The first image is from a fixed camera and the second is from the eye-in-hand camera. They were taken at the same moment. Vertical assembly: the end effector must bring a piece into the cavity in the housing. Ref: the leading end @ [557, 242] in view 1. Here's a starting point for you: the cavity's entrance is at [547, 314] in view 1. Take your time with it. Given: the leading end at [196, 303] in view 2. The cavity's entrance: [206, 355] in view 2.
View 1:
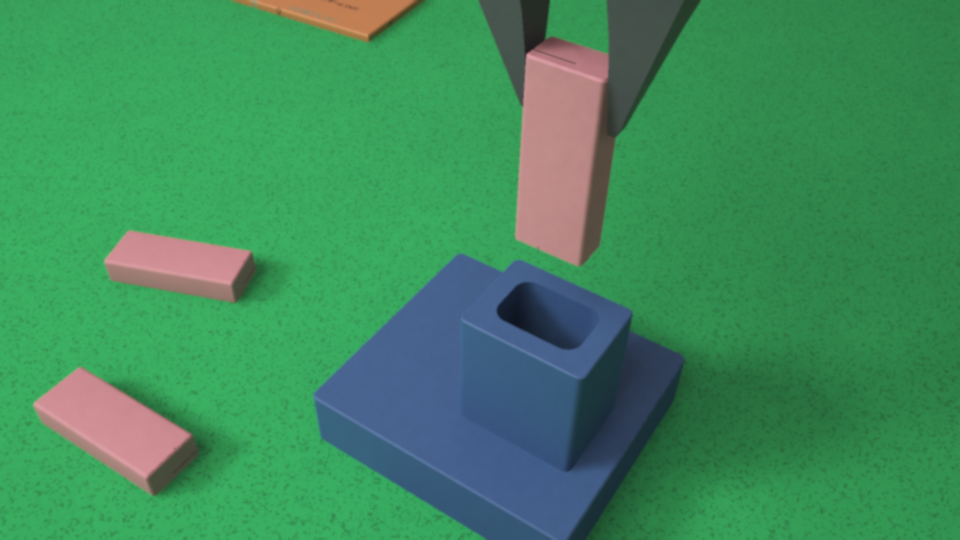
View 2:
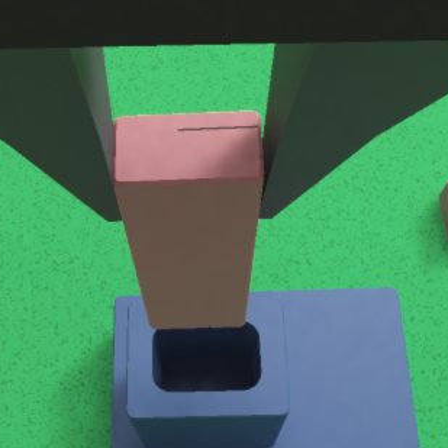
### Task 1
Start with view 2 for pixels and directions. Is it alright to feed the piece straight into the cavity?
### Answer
Yes. It's lined up and straight, so slide it straight in.
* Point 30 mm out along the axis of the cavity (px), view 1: [555, 235]
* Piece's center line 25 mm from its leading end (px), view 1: [565, 165]
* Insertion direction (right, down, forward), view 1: [-0.02, 0.73, 0.68]
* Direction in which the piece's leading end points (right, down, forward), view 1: [-0.02, 0.73, 0.68]
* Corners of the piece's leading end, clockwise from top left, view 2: [151, 282], [241, 280], [243, 325], [151, 327]
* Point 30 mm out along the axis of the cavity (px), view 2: [204, 311]
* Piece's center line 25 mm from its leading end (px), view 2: [193, 248]
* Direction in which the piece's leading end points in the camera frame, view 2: [0.05, 0.34, 0.94]
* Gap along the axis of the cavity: 29.9 mm
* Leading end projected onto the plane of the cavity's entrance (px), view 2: [200, 349]
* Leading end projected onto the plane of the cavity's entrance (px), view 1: [548, 320]
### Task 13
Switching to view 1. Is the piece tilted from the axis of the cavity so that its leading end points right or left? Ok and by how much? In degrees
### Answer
0°
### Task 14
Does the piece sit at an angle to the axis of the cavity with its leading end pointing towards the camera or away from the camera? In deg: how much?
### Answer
0°
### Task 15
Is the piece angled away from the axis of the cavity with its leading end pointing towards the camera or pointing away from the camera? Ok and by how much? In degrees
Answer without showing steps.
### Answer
0°
